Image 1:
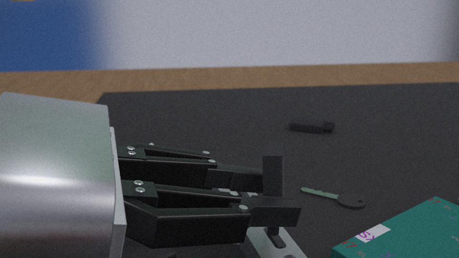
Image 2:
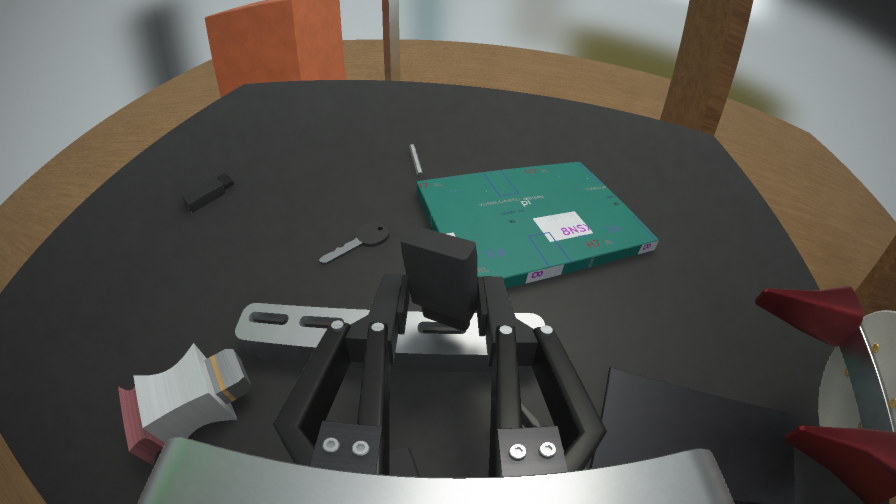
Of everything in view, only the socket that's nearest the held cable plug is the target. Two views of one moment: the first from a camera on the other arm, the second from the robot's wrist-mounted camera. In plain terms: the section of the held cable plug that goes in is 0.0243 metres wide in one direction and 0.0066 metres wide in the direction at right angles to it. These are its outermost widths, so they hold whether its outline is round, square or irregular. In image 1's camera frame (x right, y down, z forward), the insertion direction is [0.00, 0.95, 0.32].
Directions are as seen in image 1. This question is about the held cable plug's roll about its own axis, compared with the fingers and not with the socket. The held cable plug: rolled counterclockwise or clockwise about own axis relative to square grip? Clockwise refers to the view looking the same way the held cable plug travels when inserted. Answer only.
Clockwise
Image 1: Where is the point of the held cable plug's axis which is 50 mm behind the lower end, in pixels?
(273, 148)
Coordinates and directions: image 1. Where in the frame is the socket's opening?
(274, 237)
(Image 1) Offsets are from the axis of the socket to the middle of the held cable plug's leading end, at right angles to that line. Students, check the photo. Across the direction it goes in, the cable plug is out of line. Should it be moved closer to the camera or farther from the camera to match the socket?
Farther
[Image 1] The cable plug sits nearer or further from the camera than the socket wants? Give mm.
Nearer, 2.2 mm.
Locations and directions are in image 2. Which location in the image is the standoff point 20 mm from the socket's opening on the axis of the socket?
(442, 303)
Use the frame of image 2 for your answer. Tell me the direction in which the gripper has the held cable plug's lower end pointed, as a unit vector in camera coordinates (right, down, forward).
[0.06, 0.73, 0.68]
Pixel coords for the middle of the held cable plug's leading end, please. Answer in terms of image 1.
(274, 226)
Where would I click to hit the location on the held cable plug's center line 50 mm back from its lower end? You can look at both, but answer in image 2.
(437, 242)
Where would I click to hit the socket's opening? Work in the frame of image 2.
(442, 327)
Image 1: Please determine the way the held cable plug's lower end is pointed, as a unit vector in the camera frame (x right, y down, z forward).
[0.03, 0.97, 0.24]
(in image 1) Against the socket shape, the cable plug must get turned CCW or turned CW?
CCW
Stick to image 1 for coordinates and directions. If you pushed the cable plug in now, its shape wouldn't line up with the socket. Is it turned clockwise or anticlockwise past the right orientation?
It's turned clockwise past it.
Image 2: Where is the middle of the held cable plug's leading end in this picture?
(446, 319)
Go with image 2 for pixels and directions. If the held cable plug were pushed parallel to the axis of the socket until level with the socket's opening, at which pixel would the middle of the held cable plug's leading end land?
(445, 330)
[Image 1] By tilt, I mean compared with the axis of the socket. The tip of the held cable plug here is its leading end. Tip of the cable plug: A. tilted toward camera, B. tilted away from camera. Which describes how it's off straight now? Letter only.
A
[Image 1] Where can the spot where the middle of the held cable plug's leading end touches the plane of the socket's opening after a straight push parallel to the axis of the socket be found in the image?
(273, 239)
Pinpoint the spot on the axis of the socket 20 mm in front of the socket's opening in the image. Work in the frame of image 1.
(275, 209)
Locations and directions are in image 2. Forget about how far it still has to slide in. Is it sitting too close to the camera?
Yes
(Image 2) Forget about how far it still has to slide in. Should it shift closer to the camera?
No
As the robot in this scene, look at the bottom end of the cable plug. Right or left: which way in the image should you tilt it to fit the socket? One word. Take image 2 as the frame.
left
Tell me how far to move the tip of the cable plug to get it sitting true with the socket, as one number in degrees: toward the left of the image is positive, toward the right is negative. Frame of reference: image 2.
5.1°
